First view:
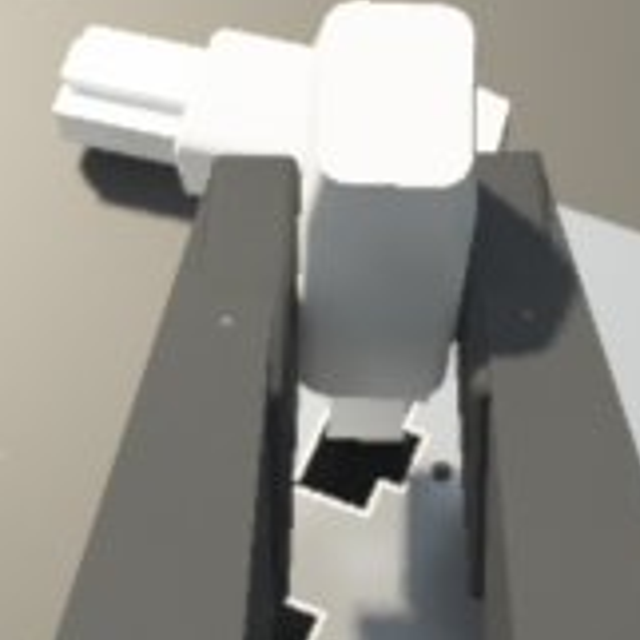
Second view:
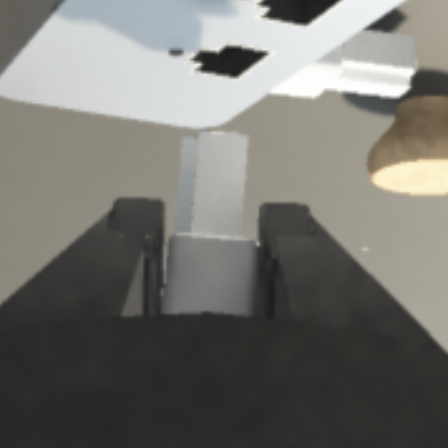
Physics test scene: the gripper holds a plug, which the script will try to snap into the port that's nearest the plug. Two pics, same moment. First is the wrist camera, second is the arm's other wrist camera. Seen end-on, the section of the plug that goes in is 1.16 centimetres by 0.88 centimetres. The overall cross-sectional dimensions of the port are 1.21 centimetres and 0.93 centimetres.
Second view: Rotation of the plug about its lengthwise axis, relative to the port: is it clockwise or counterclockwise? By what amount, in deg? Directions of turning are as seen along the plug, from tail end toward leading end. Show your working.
Across its leading end, its midline runs from [190, 142] to [253, 148]
Matched to the port, that would run from [192, 138] to [250, 151]
So it's rolled about 21° counterclockwise
Answer: 21 degrees counterclockwise

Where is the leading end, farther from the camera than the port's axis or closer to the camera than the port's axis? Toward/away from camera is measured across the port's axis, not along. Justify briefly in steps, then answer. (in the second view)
The second view: leading end at [221, 145], port at [232, 61]
The first view: leading end at [367, 377], port at [356, 441]
Let g be the gap along the axis, d the offset away from the second view's camera, and s the offset to the right in the second view
s ≈ -1.2 mm
In the second view it looks 11.7 mm out along the axis: 0.93 g + 0.36 d = 11.7
In the first view it looks 5.4 mm out along the axis: 0.39 g + 0.92 d + 0.05 s = 5.4
Solving: g = 12.3 mm, d = 0.7 mm
Answer: Farther

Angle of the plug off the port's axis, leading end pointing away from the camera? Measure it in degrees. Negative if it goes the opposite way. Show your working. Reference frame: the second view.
Leading end at [221, 145]
20 mm back along its center line: [210, 285]
If it were straight, that would be at [219, 286]
The difference has a component of 0.7 px closer to the camera
At about 1.46 px/mm, that's 0.7 / 1.46 = 0.5 mm
Its tail end leans asin(0.5 / 20) = 1° that way, so its leading end points farther from the camera
Answer: 1

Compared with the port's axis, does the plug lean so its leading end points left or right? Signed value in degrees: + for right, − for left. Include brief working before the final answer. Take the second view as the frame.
Leading end at [221, 145]
20 mm back along its center line: [210, 285]
If it were straight, that would be at [219, 286]
The difference has a component of 9.1 px left
At about 7.4 px/mm, that's 9.1 / 7.4 = 1.2 mm
Its tail end leans asin(1.2 / 20) = 3° that way, so its leading end points right
Answer: 3

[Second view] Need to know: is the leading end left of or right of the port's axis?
Left
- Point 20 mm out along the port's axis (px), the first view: [350, 348]
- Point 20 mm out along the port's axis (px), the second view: [229, 198]
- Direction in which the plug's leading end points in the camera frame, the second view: [0.06, -0.95, 0.32]
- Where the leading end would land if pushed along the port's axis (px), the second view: [223, 63]
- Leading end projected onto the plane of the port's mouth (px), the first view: [369, 431]

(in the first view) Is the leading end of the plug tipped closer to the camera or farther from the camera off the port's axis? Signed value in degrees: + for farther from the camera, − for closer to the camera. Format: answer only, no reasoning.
2

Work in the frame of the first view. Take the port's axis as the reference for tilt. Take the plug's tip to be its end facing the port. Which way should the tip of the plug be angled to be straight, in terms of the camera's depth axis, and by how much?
Toward the camera, 2°
